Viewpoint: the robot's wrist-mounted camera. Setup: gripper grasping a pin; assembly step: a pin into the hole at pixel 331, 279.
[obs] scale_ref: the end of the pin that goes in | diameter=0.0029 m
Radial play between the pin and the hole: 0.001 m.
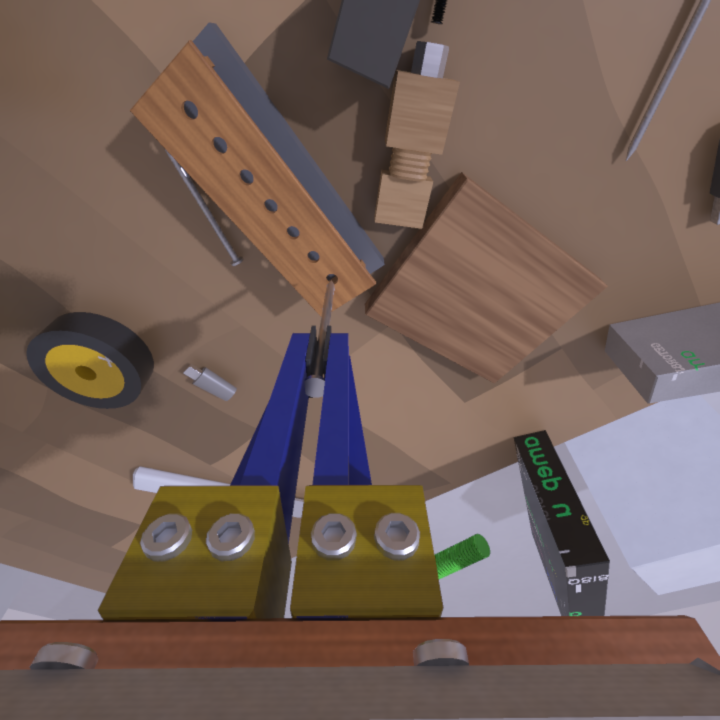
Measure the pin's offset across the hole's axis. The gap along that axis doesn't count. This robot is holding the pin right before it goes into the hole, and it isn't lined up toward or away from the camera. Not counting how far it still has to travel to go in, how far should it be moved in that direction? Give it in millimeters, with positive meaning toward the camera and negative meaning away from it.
-7 mm
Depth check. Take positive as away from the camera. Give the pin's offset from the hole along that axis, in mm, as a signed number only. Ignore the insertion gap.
-7
